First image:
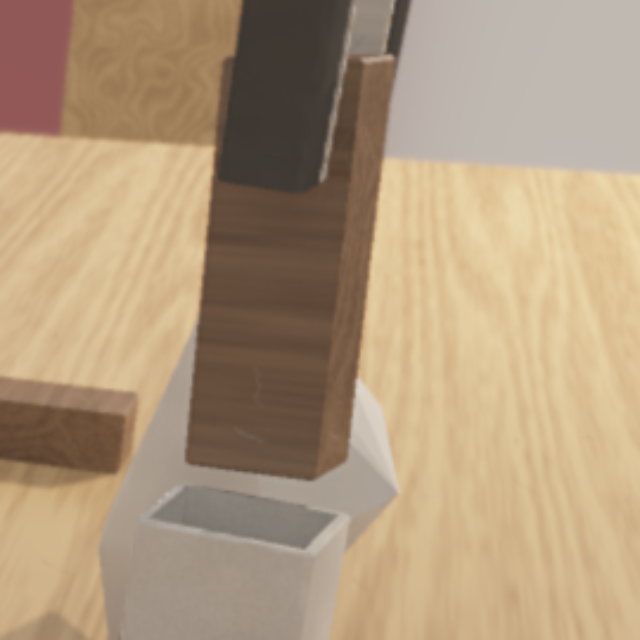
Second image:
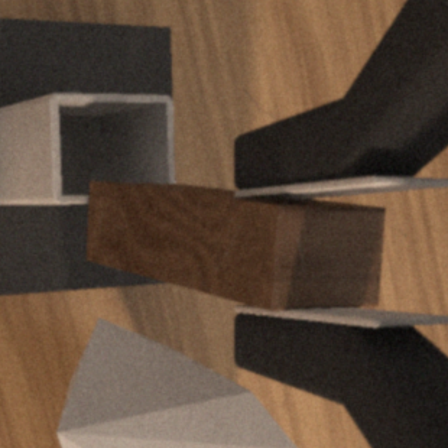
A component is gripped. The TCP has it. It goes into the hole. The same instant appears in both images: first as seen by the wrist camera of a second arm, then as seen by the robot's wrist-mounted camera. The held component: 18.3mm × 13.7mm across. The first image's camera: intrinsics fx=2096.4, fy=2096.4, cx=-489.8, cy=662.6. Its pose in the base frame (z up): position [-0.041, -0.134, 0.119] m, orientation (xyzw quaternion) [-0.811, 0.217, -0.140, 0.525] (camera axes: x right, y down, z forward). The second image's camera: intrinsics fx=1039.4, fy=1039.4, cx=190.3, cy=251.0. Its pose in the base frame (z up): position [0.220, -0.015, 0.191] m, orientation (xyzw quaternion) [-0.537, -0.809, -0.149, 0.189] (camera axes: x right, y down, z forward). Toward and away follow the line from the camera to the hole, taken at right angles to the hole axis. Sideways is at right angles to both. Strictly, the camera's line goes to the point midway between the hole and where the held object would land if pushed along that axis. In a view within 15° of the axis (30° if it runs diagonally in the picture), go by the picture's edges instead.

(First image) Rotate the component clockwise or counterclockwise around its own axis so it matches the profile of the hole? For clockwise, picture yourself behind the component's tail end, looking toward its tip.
Counterclockwise
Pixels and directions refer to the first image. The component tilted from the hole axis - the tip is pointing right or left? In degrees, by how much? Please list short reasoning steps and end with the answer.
Tip at (265, 464)
30 mm back along its center line: (288, 249)
If it were straight, that would be at (298, 253)
The difference has a component of 9.9 px left
At about 7.8 px/mm, that's 9.9 / 7.8 = 1.3 mm
Its tail end leans asin(1.3 / 30) = 2° that way, so its tip points right
Answer: Right, 2°
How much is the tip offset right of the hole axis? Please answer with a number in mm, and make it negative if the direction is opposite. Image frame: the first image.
1.8
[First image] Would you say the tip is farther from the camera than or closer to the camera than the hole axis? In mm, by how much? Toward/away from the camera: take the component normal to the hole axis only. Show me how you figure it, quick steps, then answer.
The first image: tip at (265, 464), hole at (243, 516)
The second image: tip at (133, 221), hole at (115, 148)
Let g be the gap along the axis, d the offset away from the first image's camera, and s the offset to the right in the first image
s ≈ 1.8 mm
In the first image it looks 7.5 mm out along the axis: 0.95 g + 0.33 d = 7.5
In the second image it looks 13.1 mm across the axis (down is positive): 0.99 d + 0.14 s = 13.1
Solving: g = 3.4 mm, d = 13.0 mm
Answer: Farther, 13.0 mm
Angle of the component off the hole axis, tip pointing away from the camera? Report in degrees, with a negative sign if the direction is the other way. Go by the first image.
-5
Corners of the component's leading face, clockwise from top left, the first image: (189, 465), (221, 449), (341, 464), (312, 481)
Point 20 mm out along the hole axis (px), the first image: (265, 374)
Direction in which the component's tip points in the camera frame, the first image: [0.01, 0.95, 0.32]
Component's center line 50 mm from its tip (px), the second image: (307, 253)
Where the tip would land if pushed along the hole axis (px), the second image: (125, 220)
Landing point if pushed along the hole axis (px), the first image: (261, 488)
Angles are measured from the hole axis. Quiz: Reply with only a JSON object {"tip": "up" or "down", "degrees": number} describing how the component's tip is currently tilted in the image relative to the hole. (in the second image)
{"tip": "up", "degrees": 5}
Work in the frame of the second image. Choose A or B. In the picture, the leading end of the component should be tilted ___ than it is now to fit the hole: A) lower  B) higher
A
